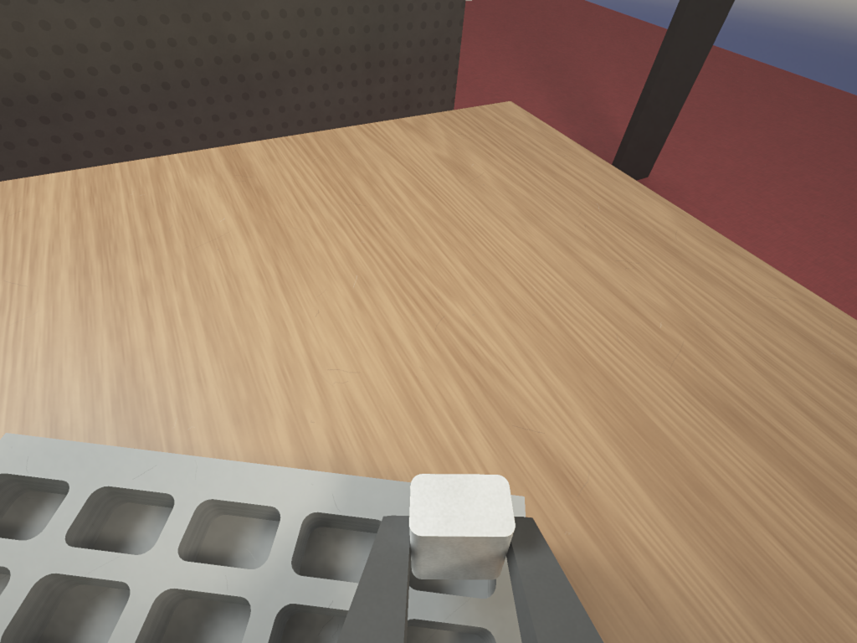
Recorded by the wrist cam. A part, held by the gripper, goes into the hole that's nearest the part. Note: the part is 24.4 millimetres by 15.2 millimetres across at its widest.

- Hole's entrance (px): (451, 560)
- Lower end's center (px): (455, 549)
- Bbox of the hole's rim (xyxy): [403, 523, 496, 600]
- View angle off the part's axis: 22°
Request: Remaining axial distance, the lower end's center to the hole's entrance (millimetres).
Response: Unclear when looking along the axis: about 0 to 16 mm. A side view would help.
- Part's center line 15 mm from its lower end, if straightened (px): (462, 533)
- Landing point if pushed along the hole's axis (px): (450, 560)
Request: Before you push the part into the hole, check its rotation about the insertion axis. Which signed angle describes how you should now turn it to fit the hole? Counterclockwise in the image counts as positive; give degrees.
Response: -5°
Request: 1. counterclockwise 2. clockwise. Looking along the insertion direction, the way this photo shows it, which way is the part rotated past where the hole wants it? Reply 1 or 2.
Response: 1
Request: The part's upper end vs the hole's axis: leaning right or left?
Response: Left
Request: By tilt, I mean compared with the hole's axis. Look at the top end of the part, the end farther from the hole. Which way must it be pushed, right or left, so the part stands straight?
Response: Right
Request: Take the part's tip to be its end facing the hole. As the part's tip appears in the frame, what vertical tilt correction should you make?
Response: Tip tilted up
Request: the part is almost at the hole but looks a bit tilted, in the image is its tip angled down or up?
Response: its tip is angled down.
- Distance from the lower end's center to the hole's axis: 0.3 mm
